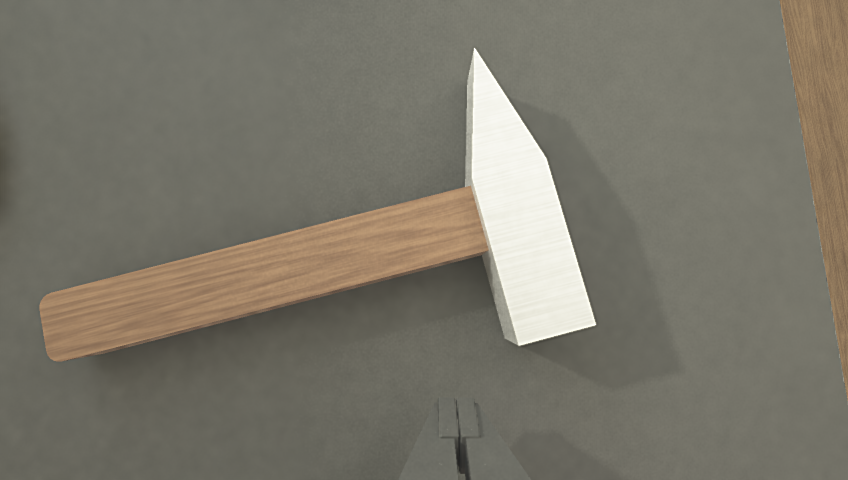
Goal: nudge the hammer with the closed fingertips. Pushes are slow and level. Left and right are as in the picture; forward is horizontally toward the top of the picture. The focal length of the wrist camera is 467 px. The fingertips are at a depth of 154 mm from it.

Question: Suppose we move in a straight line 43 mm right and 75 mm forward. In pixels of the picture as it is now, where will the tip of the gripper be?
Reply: (576, 191)

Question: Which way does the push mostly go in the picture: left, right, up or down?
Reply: up

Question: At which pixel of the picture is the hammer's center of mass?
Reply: (493, 225)

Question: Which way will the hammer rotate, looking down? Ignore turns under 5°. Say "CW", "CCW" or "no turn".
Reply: CCW

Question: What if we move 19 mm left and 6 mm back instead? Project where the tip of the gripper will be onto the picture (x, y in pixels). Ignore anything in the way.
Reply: (397, 435)

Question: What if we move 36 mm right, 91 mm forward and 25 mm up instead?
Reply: (580, 120)
